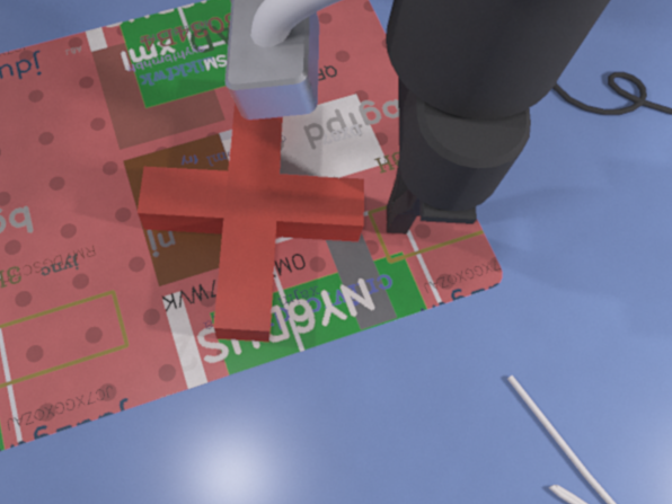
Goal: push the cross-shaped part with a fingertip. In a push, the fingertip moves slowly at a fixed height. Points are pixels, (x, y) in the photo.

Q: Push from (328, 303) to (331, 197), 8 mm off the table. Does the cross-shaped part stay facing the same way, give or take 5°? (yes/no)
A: no
